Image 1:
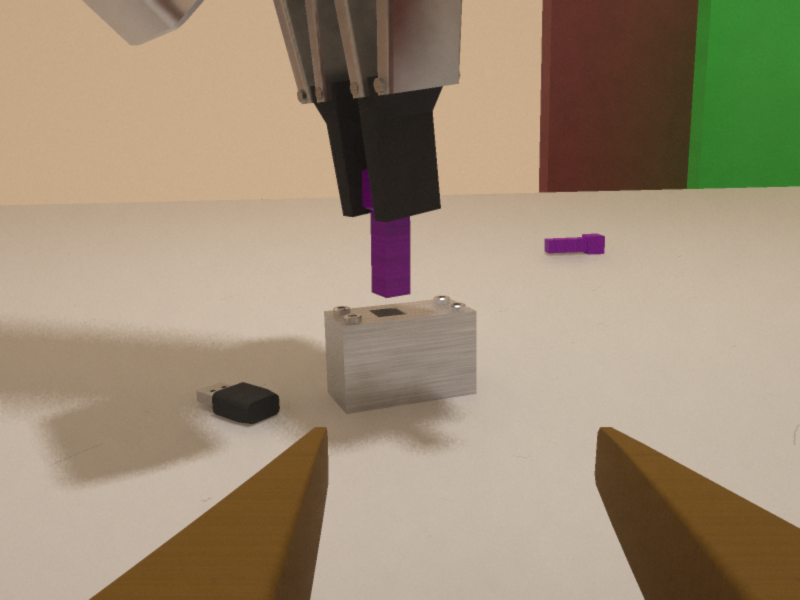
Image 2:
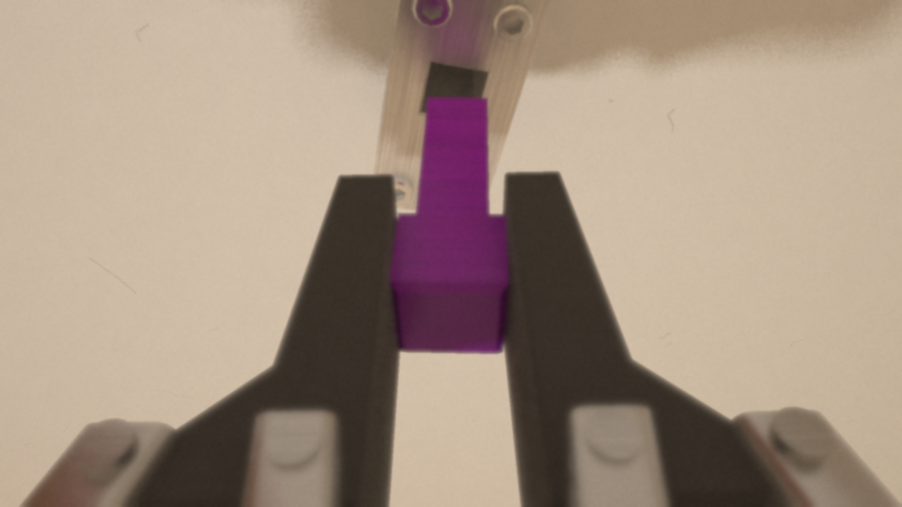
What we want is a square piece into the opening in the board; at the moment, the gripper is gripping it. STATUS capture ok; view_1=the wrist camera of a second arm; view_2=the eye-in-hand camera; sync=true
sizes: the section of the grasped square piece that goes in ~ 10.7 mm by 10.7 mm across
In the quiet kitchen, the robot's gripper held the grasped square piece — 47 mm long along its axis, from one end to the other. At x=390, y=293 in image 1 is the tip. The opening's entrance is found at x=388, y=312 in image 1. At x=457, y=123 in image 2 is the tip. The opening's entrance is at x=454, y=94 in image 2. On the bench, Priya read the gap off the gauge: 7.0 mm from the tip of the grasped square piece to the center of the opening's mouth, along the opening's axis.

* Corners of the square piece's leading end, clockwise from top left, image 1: x=371, y=292, x=395, y=288, x=410, y=294, x=386, y=298
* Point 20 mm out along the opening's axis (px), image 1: x=387, y=260
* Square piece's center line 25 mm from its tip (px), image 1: x=390, y=228
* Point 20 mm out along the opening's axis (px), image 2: x=455, y=159
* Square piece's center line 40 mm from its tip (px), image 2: x=450, y=286
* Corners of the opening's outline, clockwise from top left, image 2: x=430, y=63, x=489, y=73, x=475, y=122, x=420, y=113
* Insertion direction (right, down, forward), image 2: [-0.01, -0.72, 0.69]
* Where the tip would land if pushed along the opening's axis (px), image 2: x=457, y=102
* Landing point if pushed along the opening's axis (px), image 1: x=391, y=311

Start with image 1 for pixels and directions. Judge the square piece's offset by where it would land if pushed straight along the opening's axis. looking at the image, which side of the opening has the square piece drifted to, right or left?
right

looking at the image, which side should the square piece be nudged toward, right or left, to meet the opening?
left

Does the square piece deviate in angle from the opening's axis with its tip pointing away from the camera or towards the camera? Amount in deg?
Away, 2 degrees

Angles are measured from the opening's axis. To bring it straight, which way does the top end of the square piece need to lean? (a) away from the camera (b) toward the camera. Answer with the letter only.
a

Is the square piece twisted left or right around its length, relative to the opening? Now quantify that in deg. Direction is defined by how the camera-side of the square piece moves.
Right, 12 degrees

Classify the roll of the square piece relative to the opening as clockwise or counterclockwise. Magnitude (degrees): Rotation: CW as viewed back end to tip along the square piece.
Counterclockwise, 12 degrees

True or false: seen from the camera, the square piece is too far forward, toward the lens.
False

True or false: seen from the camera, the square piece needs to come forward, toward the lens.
True

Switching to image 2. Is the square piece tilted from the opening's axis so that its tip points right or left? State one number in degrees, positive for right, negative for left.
2
